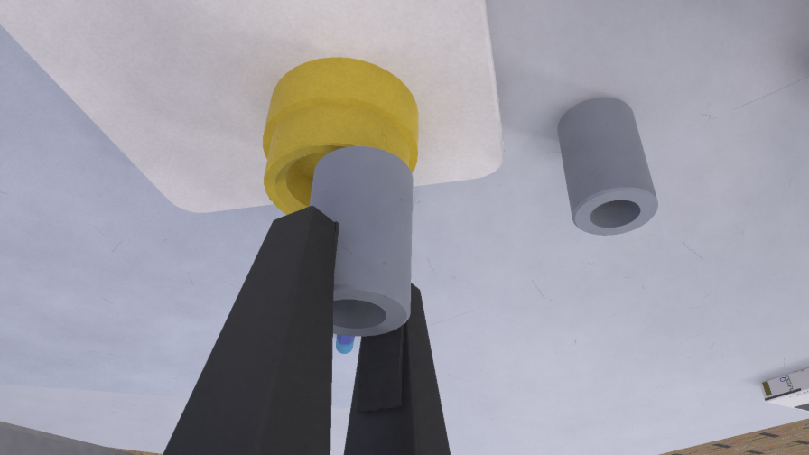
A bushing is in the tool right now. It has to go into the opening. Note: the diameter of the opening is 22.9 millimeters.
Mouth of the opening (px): (336, 192)
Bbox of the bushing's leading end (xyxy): [314, 146, 412, 208]
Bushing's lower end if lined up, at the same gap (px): (335, 200)
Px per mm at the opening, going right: 4.5
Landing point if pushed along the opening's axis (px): (364, 171)
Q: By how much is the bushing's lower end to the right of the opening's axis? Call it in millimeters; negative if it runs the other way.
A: 6
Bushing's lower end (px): (363, 179)
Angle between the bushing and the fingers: 0°
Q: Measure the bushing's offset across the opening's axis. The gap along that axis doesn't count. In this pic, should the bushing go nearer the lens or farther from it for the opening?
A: Farther
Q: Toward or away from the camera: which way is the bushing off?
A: Toward the camera
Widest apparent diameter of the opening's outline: 104 px
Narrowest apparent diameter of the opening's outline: 62 px
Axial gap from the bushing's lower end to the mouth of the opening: 2 mm
